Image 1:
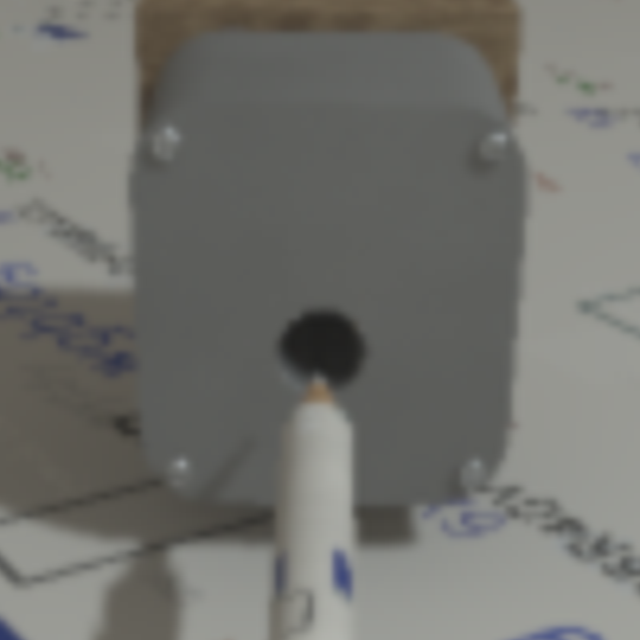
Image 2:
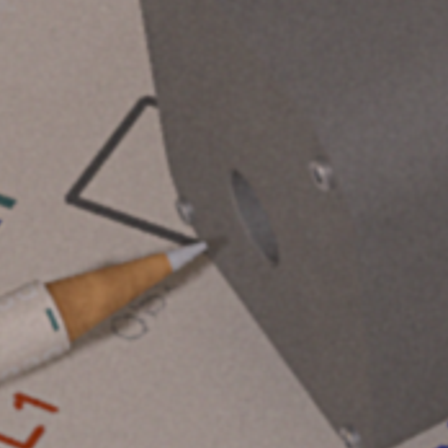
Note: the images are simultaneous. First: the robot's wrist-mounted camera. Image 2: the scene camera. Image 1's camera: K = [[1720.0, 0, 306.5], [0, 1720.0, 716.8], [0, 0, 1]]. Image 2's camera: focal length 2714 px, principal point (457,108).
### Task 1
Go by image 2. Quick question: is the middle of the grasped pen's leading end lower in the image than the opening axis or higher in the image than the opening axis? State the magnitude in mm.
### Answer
0.5 mm lower
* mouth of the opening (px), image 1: (321,353)
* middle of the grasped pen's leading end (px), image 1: (318,378)
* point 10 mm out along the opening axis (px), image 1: (321,378)
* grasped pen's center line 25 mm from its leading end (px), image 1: (316,447)
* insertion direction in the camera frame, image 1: [0.01, -0.54, 0.84]
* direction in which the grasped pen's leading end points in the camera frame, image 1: [0.02, -0.53, 0.84]
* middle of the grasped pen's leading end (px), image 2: (205,245)
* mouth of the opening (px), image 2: (252,218)
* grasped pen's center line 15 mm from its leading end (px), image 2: (96,294)
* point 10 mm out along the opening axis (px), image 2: (182,251)
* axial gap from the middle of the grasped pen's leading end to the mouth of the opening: 6.7 mm
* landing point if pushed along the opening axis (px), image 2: (252,222)
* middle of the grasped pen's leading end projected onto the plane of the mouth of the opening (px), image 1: (318,361)
